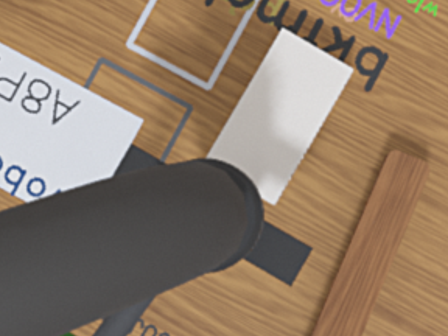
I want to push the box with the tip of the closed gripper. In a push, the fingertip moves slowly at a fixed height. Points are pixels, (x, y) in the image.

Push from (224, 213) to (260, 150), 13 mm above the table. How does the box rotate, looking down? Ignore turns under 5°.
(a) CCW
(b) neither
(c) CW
b
